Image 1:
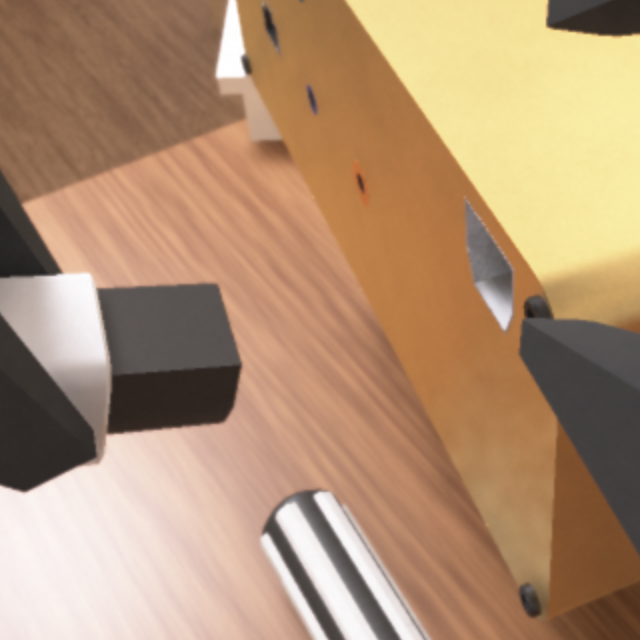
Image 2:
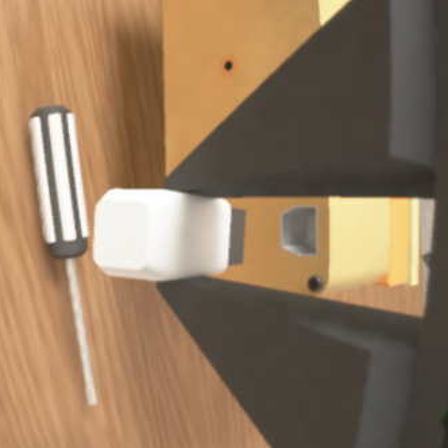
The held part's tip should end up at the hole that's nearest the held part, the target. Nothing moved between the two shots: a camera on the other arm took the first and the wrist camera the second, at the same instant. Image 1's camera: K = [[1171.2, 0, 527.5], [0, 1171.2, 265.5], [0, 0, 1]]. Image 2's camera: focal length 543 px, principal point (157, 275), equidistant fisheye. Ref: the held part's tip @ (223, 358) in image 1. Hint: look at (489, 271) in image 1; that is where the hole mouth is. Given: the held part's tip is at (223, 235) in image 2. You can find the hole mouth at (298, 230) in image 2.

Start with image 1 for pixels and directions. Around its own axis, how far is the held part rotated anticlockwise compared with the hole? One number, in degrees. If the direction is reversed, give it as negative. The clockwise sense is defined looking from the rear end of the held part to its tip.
-3

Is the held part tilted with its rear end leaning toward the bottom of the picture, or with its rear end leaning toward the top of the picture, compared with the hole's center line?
Up

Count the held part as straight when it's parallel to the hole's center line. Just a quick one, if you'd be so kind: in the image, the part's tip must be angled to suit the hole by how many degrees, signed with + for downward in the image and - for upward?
-13°

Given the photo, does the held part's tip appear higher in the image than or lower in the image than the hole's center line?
Lower

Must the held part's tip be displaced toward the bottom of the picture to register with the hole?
No

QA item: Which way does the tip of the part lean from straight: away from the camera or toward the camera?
The tip leans 10° away from the camera.

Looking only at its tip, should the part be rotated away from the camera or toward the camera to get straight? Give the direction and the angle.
Toward the camera, 10°
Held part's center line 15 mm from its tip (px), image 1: (114, 367)
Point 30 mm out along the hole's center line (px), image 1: (302, 328)
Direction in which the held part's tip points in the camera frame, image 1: [0.88, -0.04, 0.46]
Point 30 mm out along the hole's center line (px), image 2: (248, 232)
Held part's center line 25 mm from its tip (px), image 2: (183, 234)
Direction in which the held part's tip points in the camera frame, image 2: [0.53, -0.06, 0.85]
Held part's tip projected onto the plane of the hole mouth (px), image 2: (297, 232)
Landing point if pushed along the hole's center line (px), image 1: (490, 276)
